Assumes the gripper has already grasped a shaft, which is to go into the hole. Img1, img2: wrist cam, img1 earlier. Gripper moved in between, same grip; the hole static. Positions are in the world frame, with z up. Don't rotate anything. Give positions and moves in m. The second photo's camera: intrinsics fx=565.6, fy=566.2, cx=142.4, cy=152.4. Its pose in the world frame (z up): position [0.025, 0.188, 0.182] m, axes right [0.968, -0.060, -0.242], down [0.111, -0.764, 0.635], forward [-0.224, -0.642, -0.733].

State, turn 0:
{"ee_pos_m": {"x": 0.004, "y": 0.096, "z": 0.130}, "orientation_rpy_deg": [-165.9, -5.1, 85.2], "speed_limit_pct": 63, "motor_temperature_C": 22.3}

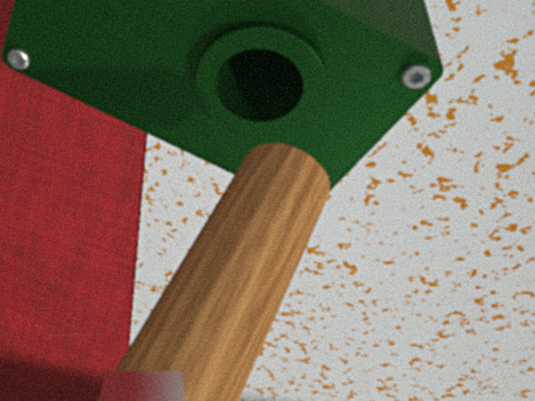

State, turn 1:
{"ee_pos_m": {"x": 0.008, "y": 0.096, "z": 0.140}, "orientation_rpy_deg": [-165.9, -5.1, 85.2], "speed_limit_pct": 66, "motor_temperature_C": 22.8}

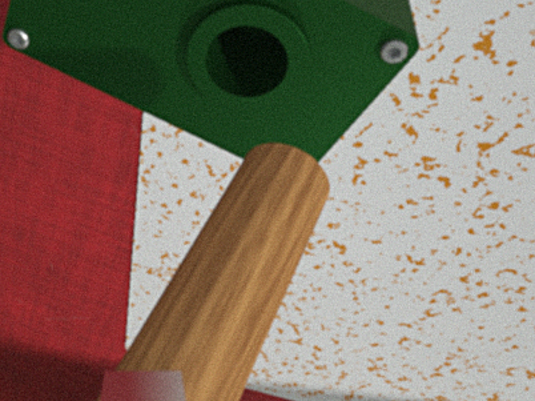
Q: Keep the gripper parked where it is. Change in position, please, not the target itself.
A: {"x": 0.000, "y": 0.000, "z": 0.000}
